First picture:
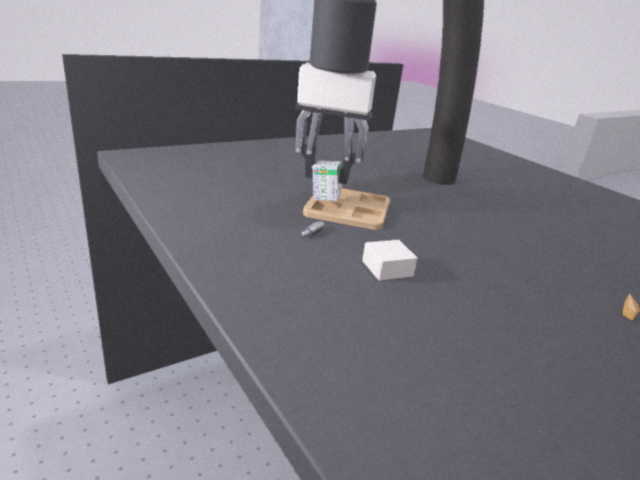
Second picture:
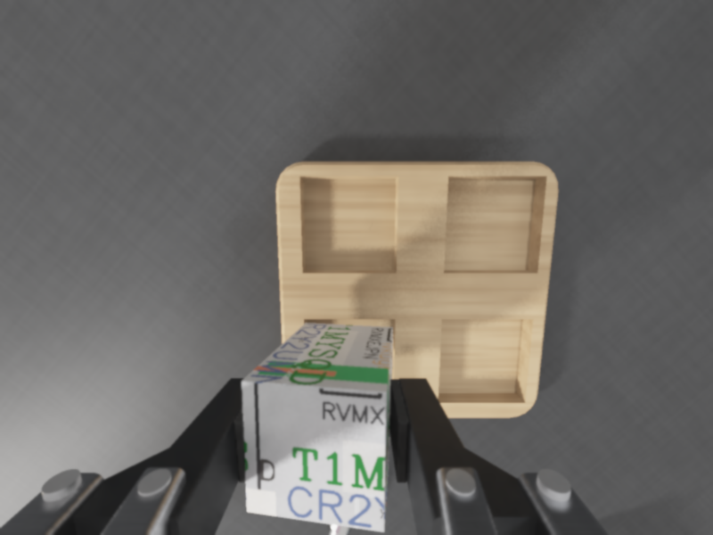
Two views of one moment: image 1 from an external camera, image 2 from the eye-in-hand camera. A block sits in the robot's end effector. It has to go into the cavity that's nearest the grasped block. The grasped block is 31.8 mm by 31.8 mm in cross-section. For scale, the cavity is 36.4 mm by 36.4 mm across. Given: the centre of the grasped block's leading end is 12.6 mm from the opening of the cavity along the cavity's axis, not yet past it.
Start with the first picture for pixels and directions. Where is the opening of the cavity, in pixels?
[326, 206]
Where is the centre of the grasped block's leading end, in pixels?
[328, 196]
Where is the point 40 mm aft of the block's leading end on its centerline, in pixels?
[327, 167]
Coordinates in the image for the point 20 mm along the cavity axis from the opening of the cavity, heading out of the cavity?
[328, 192]
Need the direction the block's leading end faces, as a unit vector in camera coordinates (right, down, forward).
[0.03, 0.93, 0.38]
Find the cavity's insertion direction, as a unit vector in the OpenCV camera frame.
[-0.10, 0.89, 0.45]
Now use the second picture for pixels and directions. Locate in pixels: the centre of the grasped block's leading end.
[348, 367]
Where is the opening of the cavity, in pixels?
[349, 362]
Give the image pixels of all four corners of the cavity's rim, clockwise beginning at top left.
[303, 319], [395, 319], [393, 403], [306, 403]
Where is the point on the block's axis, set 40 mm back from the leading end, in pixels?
[318, 441]
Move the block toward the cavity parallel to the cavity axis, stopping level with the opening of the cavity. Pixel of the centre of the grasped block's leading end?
[349, 352]
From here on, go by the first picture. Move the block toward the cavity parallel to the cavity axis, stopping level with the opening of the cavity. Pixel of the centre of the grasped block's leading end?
[327, 205]
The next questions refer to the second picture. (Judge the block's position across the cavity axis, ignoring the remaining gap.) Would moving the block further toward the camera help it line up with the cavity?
No
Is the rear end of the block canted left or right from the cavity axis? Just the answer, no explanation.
Left
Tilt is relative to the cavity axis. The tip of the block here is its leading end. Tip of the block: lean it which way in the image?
Left
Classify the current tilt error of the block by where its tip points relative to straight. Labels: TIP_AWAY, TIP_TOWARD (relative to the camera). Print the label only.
TIP_AWAY
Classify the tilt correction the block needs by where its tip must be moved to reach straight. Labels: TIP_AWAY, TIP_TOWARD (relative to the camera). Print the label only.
TIP_TOWARD
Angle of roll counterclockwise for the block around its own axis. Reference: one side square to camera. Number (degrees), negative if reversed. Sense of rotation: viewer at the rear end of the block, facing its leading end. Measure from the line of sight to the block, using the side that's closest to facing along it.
21
